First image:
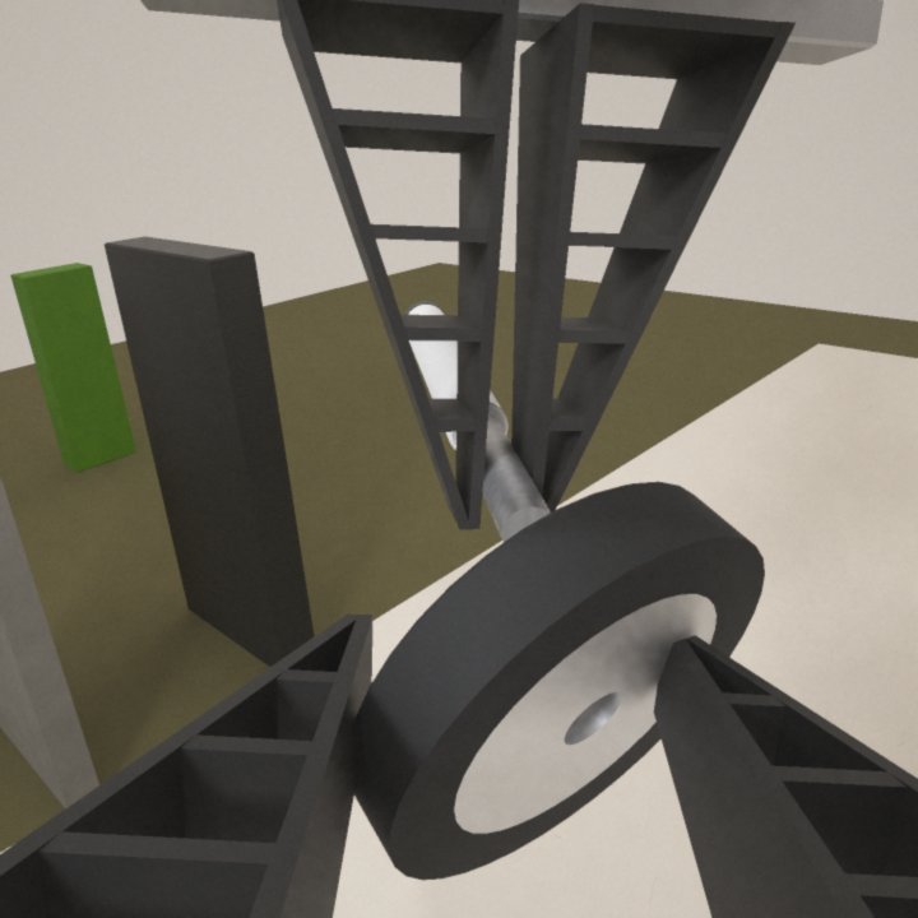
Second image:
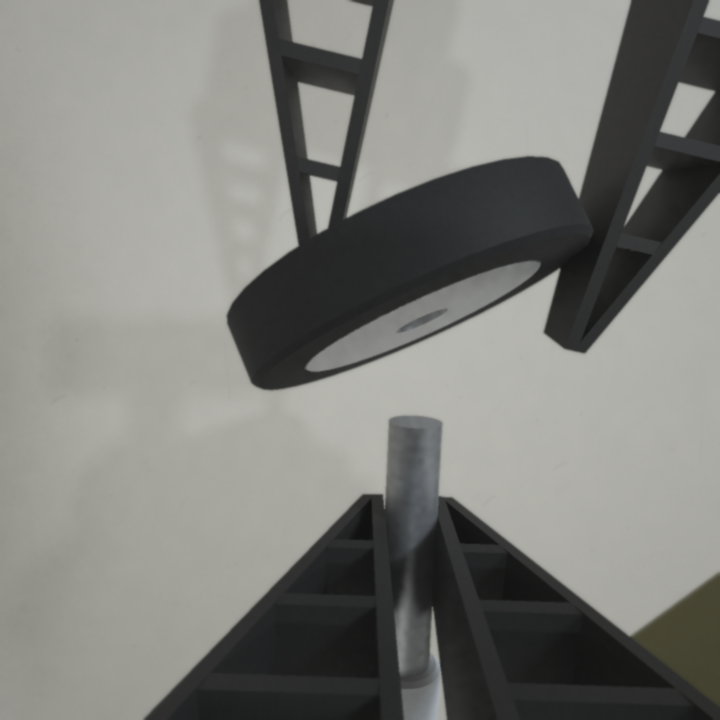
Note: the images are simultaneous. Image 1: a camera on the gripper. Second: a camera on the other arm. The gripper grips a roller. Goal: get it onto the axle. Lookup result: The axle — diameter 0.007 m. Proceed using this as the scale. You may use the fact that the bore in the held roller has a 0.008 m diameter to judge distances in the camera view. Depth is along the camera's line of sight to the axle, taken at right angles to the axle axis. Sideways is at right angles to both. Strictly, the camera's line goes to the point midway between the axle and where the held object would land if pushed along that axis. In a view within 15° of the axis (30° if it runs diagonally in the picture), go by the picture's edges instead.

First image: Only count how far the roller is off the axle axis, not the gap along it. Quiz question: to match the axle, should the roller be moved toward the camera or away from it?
Toward it
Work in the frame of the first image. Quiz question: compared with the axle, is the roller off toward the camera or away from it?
Away from it
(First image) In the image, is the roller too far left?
Yes
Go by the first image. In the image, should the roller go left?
No
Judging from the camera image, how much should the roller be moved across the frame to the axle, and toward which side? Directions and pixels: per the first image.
5.0 mm toward the right
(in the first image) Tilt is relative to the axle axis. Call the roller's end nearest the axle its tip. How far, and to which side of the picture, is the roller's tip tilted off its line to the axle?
16° to the left
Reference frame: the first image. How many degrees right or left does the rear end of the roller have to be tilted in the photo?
16° left.
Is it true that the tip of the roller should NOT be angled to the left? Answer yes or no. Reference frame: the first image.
yes
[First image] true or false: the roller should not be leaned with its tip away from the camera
false
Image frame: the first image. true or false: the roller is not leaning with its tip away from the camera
true
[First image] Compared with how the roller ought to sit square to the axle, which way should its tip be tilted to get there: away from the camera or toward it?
Away from the camera
